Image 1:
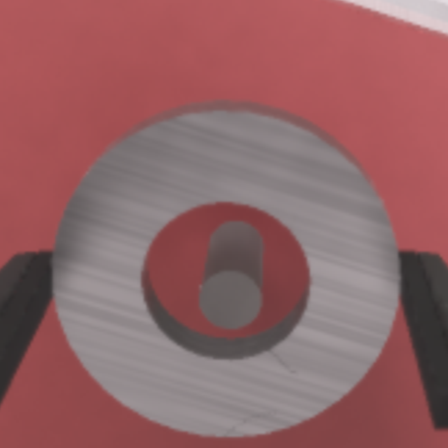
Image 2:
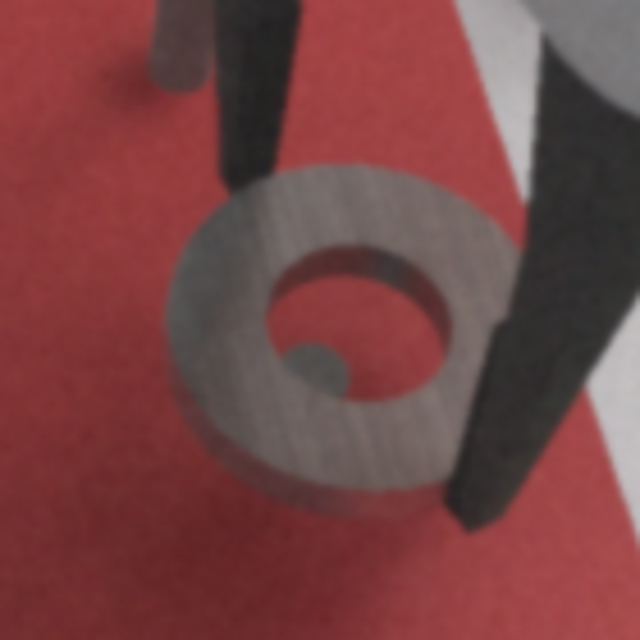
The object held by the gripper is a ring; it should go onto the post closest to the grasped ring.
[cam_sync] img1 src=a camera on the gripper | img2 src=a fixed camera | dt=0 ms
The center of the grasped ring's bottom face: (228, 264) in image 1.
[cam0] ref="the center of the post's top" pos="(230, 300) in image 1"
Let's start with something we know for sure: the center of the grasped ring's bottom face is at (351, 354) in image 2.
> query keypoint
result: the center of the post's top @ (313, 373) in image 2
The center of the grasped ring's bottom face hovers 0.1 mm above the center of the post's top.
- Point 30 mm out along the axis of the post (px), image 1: (216, 422)
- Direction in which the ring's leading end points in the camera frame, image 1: [0.00, -0.35, 0.93]
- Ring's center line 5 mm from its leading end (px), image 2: (357, 327)
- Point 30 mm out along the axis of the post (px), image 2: (353, 205)
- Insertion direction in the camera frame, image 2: [-0.04, 0.56, 0.83]
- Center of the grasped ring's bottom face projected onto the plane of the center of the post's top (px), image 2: (350, 355)
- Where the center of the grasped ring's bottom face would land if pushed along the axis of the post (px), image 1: (228, 263)

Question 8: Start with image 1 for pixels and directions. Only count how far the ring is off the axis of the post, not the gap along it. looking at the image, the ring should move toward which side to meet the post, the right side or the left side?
the right side

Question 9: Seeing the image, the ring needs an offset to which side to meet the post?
The right

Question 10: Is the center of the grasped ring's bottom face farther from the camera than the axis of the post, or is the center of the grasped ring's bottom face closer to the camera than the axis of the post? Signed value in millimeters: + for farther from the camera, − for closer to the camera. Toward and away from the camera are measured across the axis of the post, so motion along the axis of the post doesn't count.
-4.5

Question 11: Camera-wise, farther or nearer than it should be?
Nearer

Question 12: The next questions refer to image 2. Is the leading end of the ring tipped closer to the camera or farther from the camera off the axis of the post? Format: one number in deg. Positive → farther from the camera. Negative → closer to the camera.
0

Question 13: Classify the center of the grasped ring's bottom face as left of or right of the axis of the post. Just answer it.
Right

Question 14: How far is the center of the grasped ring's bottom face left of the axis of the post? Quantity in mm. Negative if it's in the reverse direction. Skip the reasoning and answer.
-3.2
